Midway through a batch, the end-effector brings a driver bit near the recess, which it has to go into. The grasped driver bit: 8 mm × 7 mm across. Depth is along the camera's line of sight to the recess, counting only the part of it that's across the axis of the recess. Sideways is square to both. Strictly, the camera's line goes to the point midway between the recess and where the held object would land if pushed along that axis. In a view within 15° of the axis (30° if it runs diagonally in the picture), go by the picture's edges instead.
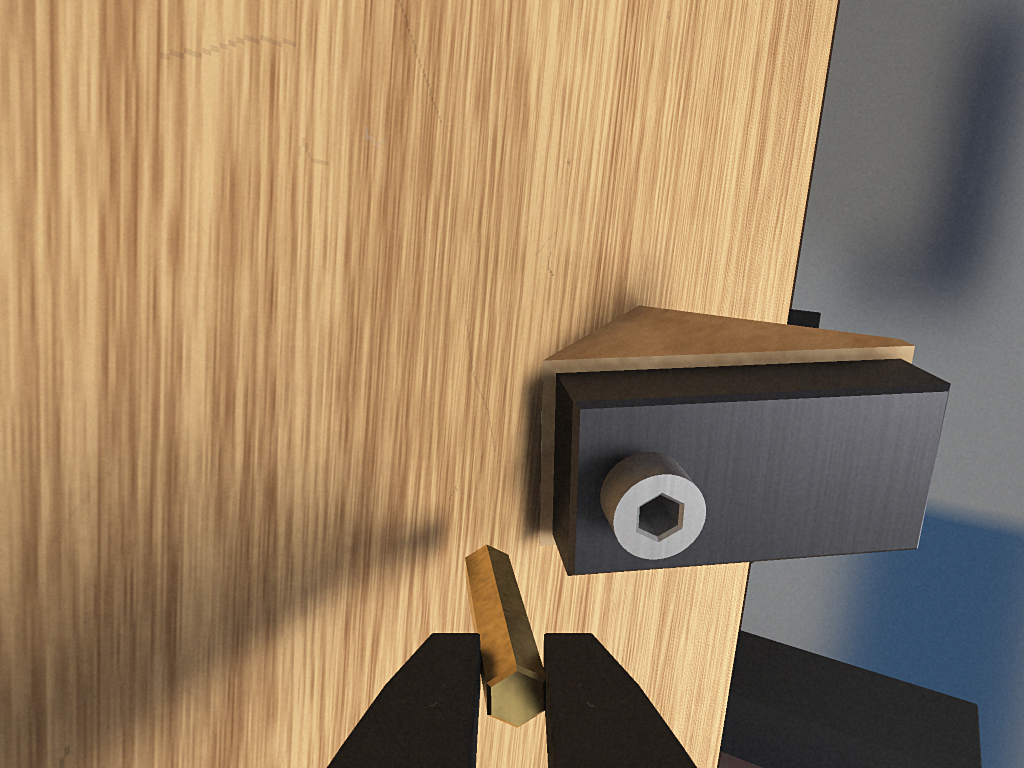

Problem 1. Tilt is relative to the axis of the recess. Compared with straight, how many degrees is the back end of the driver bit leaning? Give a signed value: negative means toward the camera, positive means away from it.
-9°

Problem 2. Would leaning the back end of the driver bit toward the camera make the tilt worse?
Yes

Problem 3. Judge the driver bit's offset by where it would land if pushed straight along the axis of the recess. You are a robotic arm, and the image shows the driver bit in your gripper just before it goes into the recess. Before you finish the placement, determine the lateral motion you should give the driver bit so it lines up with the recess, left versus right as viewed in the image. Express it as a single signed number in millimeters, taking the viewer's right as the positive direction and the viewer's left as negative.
+30.4 mm

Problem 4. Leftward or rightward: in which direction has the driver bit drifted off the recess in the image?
Leftward

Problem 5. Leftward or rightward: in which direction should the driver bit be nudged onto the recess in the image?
Rightward
